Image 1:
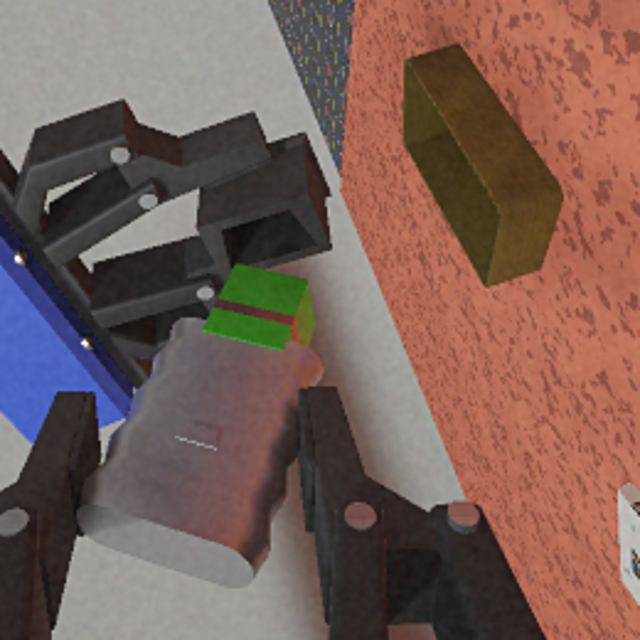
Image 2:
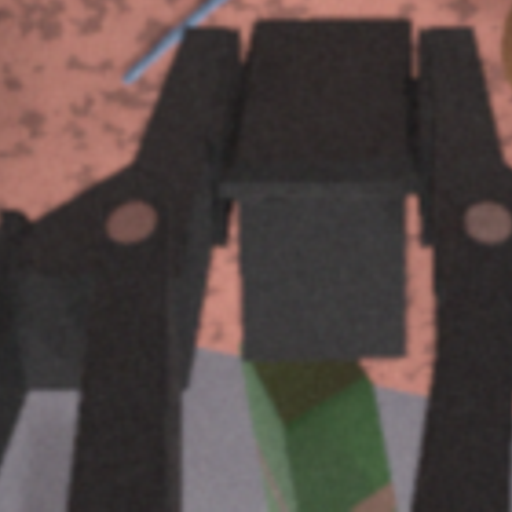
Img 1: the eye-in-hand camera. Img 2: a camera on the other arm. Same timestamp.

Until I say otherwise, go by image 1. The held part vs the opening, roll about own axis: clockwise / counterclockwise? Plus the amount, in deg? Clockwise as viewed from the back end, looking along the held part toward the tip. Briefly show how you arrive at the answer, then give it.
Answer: Across its tip, its midline runs from x=228, y=281 to x=314, y=301
Matched to the opening, that would run from x=231, y=295 to x=312, y=287
So it's rolled about 23° clockwise
So: 23 deg clockwise
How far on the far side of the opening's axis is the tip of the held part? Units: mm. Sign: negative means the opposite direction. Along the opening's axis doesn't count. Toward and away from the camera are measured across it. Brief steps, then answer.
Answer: Image 1: tip at x=271, y=291, opening at x=264, y=239
Image 2: tip at x=304, y=361, opening at x=330, y=264
Let g be the gap along the axis, d the offset away from image 1's camera, and s the offset to the right in image 1
s ≈ 1.1 mm
In image 1 it looks 12.0 mm out along the axis: 0.66 g + 0.75 d = 12.0
In image 2 it looks -3.5 mm across the axis (right is positive): -0.96 d - 0.28 s = -3.5
Solving: g = 14.4 mm, d = 3.3 mm
So: 3.3
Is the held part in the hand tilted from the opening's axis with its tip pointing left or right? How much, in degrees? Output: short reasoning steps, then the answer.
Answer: Tip at x=271, y=291
50 mm back along its center line: x=195, y=469
If it were straight, that would be at x=277, y=495
The difference has a component of 81.9 px left
At about 5.63 px/mm, that's 81.9 / 5.63 = 14.5 mm
Its back end leans asin(14.5 / 50) = 17° that way, so its tip points right
So: 17 deg right
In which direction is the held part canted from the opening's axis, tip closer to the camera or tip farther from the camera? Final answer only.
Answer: farther
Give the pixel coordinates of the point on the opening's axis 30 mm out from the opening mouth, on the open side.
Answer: x=267, y=333
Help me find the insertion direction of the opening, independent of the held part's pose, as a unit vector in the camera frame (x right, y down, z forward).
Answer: [0.01, -0.57, 0.82]
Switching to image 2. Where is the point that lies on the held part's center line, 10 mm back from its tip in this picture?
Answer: x=318, y=440
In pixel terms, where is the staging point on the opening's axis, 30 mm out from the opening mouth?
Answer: x=333, y=461
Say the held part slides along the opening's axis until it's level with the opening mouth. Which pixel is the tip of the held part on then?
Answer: x=302, y=264
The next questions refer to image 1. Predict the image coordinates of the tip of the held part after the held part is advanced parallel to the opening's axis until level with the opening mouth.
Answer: x=269, y=249
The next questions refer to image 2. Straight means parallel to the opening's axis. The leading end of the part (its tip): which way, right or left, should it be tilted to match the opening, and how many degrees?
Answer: Right, 10°
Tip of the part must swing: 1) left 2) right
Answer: 2
